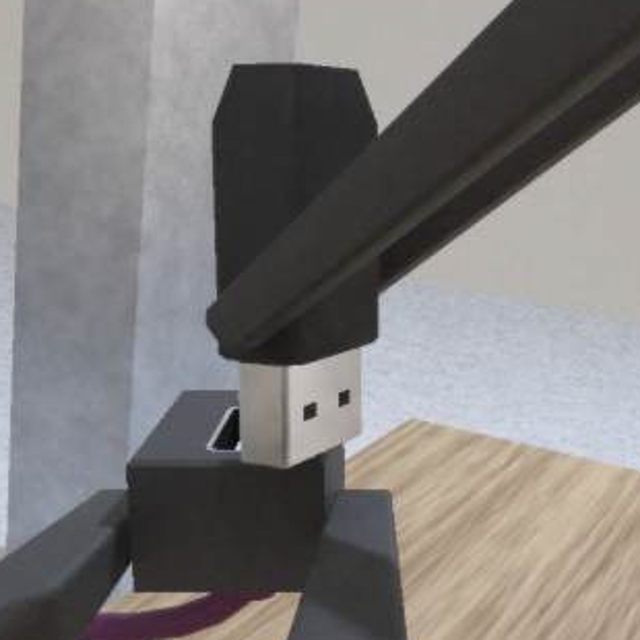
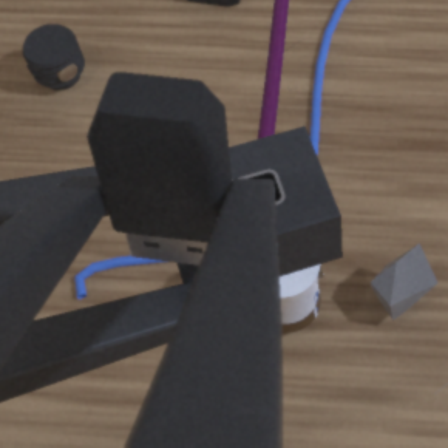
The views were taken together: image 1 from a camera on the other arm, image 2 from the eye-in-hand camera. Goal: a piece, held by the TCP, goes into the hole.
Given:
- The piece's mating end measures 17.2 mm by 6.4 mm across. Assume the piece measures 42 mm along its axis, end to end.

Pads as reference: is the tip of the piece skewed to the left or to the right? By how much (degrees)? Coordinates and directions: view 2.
0.0 degrees
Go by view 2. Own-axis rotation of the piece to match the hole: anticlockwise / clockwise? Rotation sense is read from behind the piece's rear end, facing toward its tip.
anticlockwise
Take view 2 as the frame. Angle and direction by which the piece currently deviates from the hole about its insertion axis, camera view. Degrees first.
25.2° clockwise
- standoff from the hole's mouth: 1 mm
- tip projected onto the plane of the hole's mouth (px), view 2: [181, 250]
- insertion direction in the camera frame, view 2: [0.03, 0.65, 0.76]
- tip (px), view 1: [304, 448]
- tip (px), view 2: [180, 247]
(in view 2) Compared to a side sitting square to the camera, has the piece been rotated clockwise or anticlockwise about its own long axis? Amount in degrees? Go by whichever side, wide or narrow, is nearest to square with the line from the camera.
clockwise, 21.9 degrees
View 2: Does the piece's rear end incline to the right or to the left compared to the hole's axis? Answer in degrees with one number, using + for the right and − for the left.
3.2
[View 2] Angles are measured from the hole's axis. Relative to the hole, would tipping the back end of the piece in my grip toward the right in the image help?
No
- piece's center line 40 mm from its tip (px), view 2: [153, 105]
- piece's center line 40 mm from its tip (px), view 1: [297, 87]
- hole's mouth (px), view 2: [232, 198]
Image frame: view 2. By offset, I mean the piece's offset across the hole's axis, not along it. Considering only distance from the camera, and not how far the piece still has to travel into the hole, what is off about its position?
It is too close to the camera
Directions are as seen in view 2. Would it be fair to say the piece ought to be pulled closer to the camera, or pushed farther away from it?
pushed
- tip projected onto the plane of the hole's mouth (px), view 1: [304, 457]
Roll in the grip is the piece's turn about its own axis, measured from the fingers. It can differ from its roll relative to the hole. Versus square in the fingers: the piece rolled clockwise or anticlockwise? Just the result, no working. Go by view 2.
clockwise
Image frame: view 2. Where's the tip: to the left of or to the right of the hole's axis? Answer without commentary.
left
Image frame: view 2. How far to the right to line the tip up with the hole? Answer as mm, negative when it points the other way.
11
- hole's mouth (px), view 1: [250, 427]
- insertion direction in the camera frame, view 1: [0.00, 0.97, 0.25]
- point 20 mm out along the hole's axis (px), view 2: [220, 134]
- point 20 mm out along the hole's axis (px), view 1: [244, 267]
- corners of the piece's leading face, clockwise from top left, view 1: [237, 462], [318, 428], [364, 434], [287, 469]
